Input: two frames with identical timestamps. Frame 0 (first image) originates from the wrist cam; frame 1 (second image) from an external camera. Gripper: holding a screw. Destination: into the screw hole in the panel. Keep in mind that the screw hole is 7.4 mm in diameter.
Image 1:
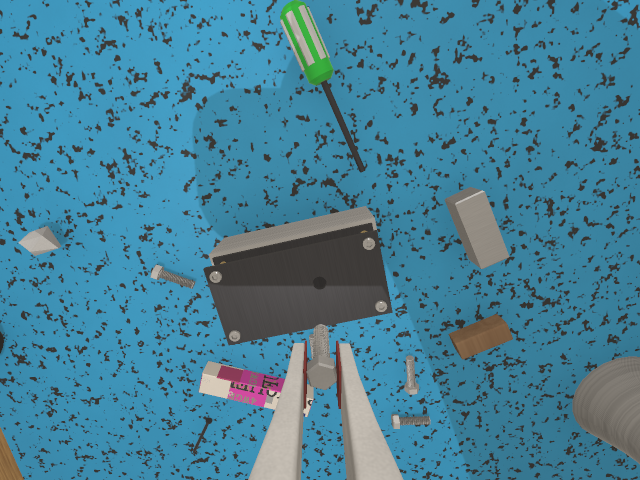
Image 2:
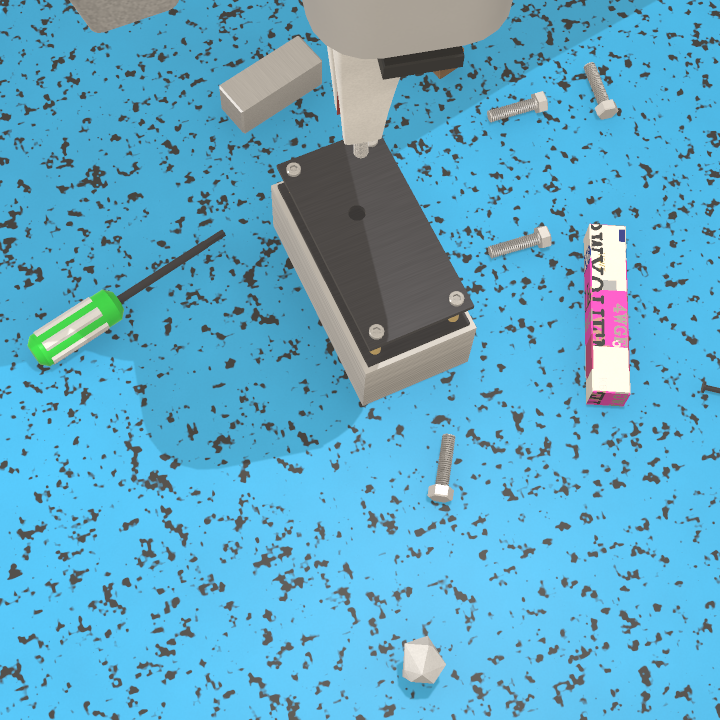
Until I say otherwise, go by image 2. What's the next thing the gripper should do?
It's lined up and straight, so guide it straight in.
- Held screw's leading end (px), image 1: [320, 330]
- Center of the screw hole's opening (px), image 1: [319, 283]
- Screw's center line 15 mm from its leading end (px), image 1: [321, 352]
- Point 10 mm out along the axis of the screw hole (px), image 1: [319, 290]
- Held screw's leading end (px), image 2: [360, 152]
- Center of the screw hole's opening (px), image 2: [357, 212]
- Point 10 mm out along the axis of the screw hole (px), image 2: [357, 201]
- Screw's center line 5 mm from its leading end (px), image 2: [361, 145]
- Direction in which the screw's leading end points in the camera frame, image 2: [-0.04, 0.39, 0.92]
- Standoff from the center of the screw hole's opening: 48.0 mm
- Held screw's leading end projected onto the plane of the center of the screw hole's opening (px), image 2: [357, 212]
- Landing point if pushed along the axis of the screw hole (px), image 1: [319, 283]
